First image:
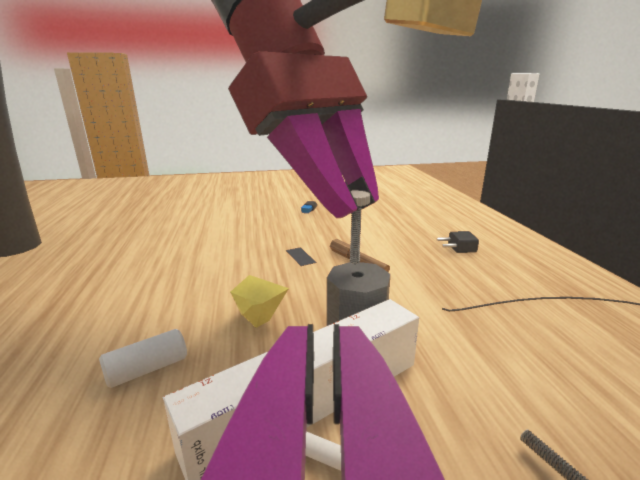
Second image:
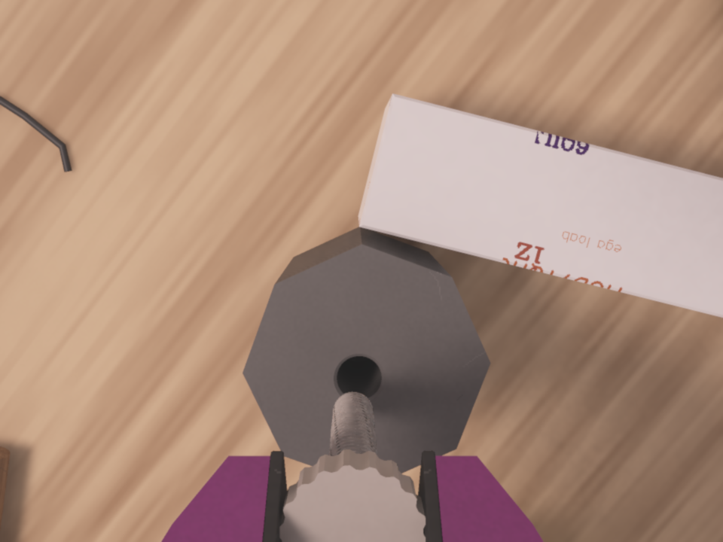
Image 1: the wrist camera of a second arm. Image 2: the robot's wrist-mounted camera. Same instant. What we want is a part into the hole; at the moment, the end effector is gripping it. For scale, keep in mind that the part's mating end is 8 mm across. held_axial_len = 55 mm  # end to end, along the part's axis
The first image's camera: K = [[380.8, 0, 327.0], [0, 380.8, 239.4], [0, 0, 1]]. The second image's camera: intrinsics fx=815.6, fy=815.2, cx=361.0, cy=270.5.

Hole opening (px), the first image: x=357, y=274
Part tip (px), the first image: x=354, y=262
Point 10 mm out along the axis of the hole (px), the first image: x=358, y=262
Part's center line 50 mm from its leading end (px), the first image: x=356, y=201
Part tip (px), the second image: x=353, y=410
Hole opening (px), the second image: x=359, y=378
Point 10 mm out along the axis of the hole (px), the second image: x=359, y=391
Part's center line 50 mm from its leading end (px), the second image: x=352, y=519
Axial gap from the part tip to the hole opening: 9 mm
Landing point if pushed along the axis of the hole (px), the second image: x=353, y=398
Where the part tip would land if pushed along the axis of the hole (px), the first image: x=354, y=272
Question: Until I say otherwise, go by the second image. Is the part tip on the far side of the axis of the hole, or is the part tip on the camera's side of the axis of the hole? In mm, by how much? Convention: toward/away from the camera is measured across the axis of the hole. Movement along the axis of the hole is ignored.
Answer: Far side, 4 mm
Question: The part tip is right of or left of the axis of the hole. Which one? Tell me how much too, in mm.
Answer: Left, 1 mm
